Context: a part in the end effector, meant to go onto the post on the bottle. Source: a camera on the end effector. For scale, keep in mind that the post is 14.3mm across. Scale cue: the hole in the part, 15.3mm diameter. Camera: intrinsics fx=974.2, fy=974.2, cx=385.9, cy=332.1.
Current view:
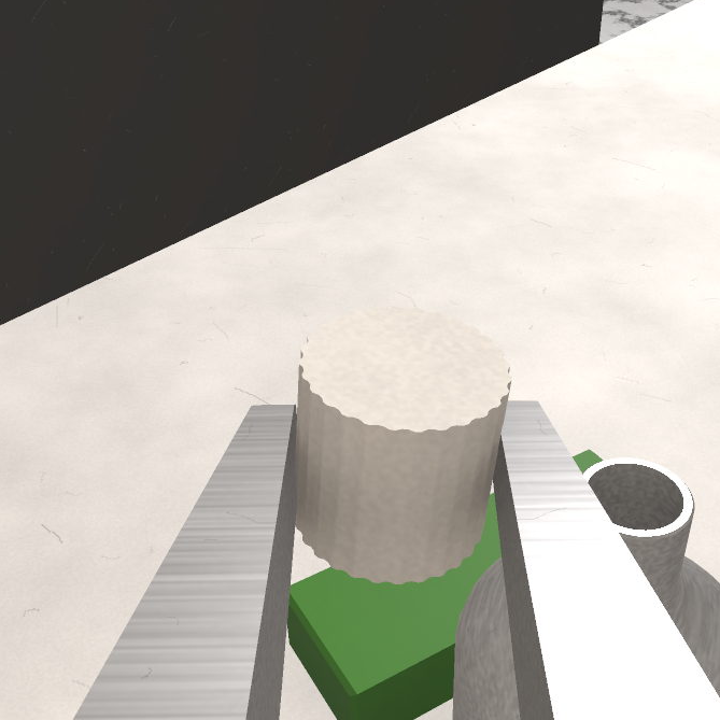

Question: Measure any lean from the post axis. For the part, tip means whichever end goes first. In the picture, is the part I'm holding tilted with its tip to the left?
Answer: Yes
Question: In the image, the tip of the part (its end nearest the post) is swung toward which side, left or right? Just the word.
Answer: left
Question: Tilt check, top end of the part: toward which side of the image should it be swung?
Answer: Left
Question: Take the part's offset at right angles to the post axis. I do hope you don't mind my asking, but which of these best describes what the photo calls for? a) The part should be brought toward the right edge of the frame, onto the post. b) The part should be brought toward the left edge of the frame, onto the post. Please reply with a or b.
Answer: a
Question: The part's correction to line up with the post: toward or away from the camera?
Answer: Away
